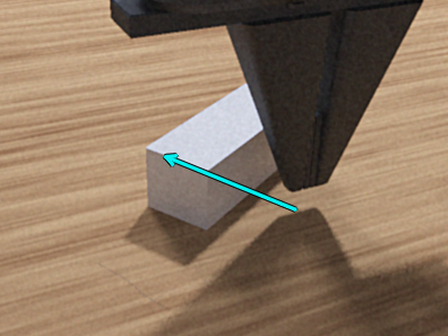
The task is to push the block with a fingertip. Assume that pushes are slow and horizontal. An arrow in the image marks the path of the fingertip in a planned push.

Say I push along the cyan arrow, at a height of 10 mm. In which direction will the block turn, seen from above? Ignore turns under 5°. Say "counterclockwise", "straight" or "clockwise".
clockwise

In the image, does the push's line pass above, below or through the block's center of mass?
Below it

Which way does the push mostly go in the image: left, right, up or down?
left

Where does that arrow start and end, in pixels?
From (295, 209) to (165, 156)
